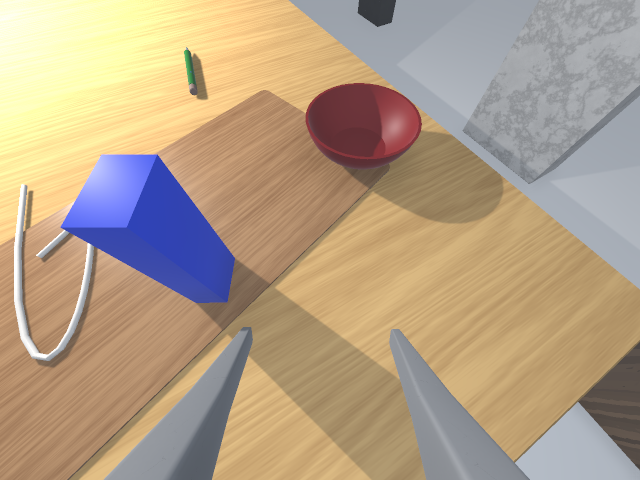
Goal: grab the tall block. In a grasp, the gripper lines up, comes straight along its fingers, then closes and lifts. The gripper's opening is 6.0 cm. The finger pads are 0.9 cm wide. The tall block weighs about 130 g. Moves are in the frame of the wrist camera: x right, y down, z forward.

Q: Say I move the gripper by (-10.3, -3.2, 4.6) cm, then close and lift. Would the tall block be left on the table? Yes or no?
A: No

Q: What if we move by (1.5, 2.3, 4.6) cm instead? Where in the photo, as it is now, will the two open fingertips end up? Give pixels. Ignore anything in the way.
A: (296, 343) and (393, 345)

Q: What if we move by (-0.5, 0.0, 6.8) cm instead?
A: (271, 297) and (355, 298)

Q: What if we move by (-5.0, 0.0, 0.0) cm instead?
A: (136, 333) and (274, 335)

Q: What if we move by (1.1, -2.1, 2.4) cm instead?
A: (284, 277) and (397, 279)
